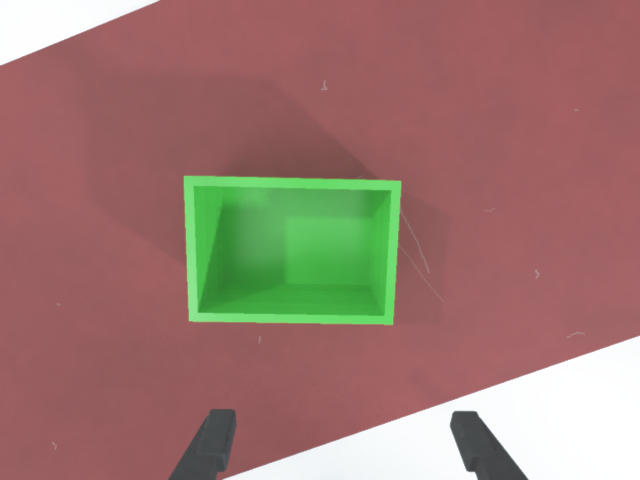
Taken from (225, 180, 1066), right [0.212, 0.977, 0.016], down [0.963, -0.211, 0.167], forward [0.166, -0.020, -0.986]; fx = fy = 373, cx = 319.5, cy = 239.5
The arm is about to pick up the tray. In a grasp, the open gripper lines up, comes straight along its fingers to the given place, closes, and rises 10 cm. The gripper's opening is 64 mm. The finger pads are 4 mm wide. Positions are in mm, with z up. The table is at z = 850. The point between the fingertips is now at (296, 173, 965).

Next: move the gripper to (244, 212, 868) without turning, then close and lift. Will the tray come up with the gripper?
Yes

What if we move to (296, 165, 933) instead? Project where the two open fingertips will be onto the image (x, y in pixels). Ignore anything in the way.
(233, 367) and (400, 368)

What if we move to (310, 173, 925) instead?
(265, 385) and (420, 386)
